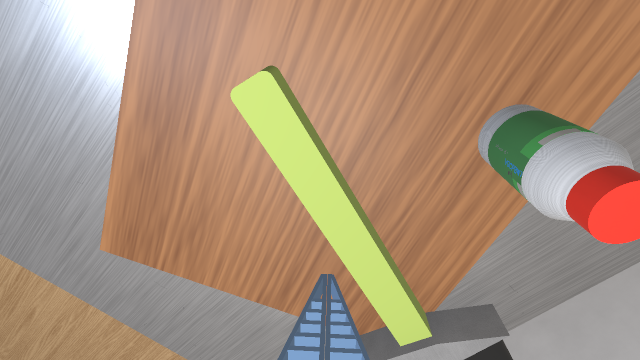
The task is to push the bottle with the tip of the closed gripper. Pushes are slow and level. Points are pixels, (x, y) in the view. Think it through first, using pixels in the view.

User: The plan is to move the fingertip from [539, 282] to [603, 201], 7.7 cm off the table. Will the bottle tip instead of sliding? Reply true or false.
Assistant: Center of mass: [550, 162]
The push is 7.7 cm up, and the edge of the base is 2.1 cm past the center of mass.
Tipping takes table friction over about 0.3, and most tables have more.
Answer: true
